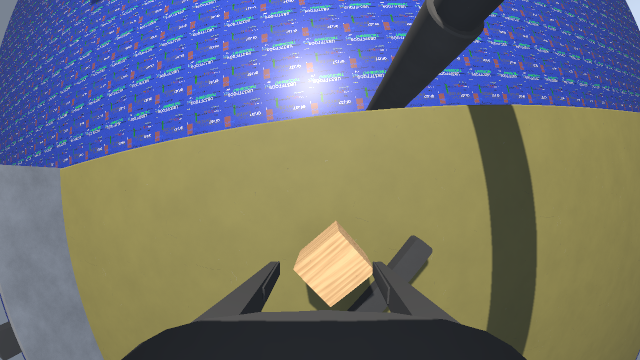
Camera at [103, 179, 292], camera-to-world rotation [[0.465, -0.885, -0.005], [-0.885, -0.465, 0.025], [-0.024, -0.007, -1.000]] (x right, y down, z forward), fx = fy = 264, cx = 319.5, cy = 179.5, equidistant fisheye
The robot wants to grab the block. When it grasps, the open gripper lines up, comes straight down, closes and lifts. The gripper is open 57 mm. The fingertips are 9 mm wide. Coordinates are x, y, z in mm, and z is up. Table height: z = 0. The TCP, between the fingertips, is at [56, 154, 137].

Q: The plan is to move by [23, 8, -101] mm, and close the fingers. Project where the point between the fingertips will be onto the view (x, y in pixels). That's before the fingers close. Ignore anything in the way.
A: [330, 211]

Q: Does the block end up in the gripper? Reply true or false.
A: false
